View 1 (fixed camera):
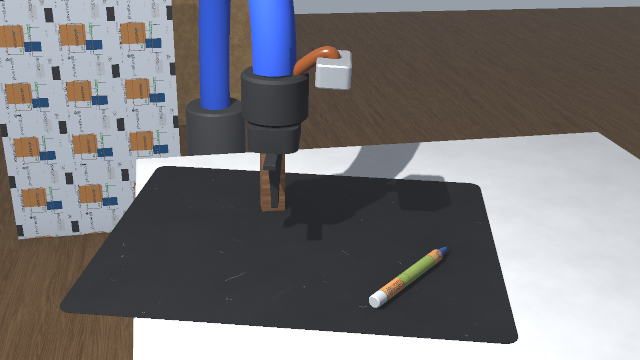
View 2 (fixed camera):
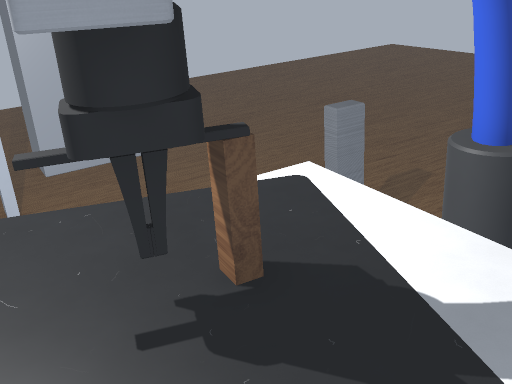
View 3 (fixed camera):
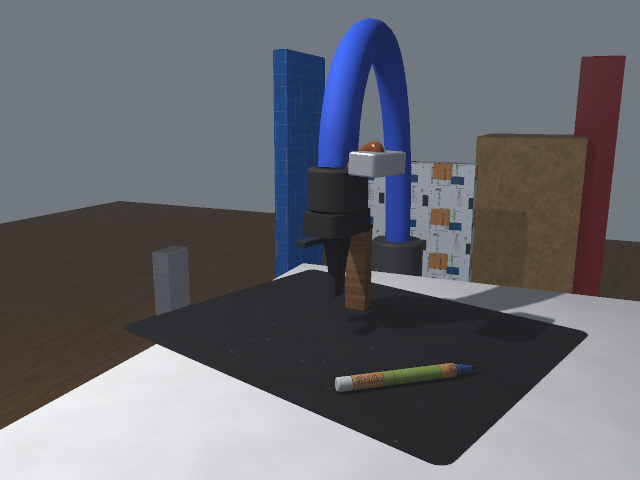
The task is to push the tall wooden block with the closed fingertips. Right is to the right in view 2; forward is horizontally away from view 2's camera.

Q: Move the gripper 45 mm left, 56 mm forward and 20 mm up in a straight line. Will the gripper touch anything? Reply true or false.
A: false
